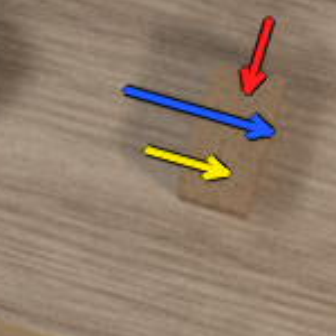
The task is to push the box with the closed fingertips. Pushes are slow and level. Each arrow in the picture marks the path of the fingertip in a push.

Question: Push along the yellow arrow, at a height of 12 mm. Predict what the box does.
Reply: It slides, and turns counterclockwise by about 35° (seen from above).
